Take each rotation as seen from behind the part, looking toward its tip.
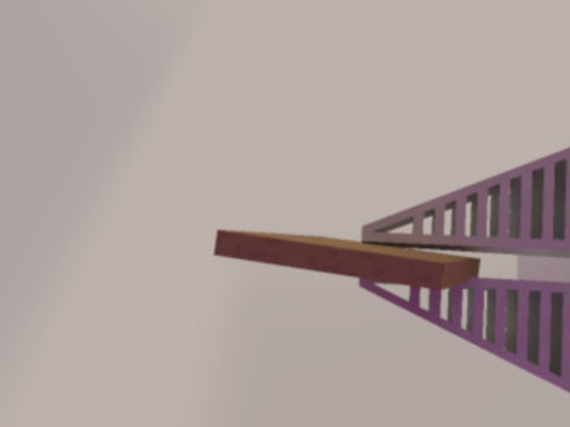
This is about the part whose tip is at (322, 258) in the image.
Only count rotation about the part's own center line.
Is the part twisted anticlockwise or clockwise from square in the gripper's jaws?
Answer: anticlockwise

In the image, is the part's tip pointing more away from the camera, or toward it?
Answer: toward
